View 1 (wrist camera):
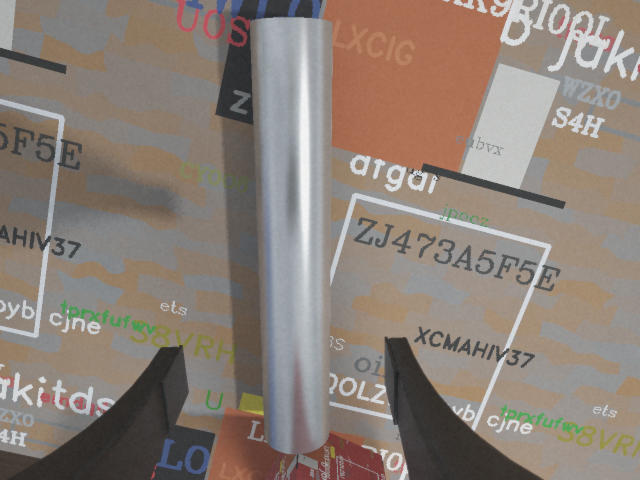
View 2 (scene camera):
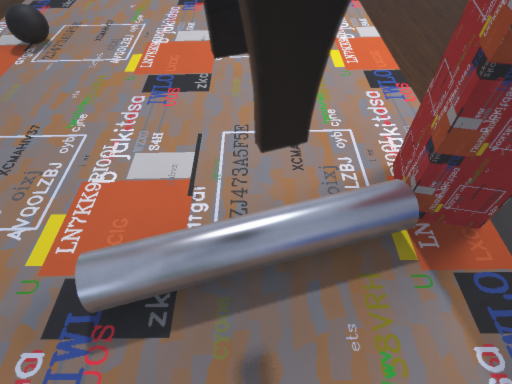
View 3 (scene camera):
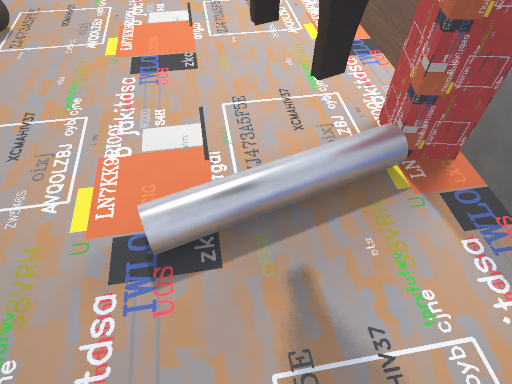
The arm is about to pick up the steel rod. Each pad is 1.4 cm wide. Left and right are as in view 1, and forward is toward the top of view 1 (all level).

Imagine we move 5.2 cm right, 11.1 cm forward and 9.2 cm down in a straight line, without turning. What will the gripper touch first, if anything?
Nothing
